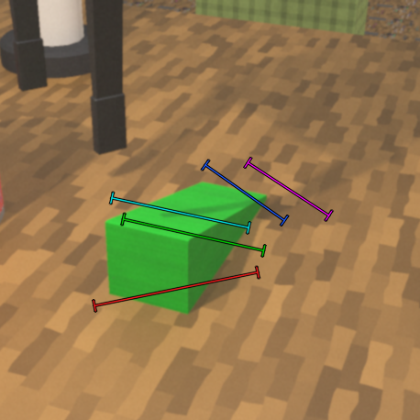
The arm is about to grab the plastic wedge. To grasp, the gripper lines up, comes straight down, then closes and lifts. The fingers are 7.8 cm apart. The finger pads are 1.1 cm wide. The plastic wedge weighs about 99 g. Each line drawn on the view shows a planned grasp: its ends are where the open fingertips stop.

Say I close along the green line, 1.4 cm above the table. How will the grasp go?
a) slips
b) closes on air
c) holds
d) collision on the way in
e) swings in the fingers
c
